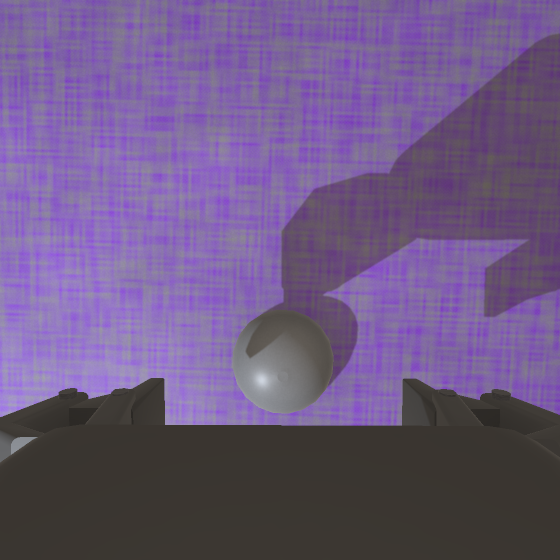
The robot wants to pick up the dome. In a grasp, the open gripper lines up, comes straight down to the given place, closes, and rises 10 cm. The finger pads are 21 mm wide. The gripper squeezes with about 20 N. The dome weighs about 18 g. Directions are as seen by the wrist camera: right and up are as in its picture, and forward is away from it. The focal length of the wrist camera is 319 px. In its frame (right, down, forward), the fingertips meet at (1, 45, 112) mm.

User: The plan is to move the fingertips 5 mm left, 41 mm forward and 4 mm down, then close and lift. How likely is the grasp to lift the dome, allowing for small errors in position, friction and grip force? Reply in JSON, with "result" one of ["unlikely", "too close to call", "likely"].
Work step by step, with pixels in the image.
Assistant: Open fingertips: (186, 382) and (359, 383)
Their height above the table: 5 mm
Way in: clear.
The fingers overlap it by 20 mm from their tips.
Width at the pads: 47 mm
Once gripped, the pads press on it about 15° from head-on.
Weight: about 18 g
Center of mass: (282, 365), 10 mm horizontally from the middle of where it's gripped
The pads can hold that.
Answer: {"result": "likely"}

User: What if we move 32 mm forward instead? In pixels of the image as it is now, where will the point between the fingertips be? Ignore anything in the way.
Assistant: (282, 380)

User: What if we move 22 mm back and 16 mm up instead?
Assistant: (283, 383)
